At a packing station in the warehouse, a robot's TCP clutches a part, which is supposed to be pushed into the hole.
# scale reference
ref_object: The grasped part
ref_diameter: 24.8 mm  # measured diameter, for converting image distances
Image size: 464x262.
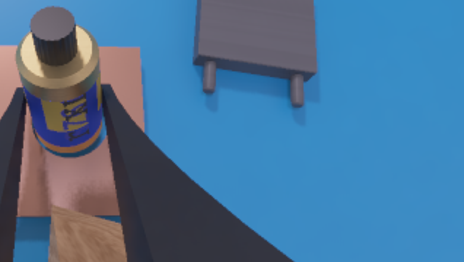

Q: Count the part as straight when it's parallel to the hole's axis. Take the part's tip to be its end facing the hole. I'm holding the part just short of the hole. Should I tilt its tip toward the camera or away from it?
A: Away from the camera.

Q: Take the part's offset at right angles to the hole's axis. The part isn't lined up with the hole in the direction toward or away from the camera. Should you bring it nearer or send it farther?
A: Farther

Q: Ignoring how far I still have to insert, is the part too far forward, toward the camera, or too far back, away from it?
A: It's too far forward.

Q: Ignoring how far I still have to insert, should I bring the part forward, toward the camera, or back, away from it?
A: I should bring it back.

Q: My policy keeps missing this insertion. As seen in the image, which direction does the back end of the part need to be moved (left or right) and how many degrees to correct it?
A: Right, 4 degrees

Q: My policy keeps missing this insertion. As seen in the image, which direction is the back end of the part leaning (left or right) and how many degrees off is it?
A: Left, 4 degrees

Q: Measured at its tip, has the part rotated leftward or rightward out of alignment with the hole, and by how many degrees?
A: Rightward, 4°
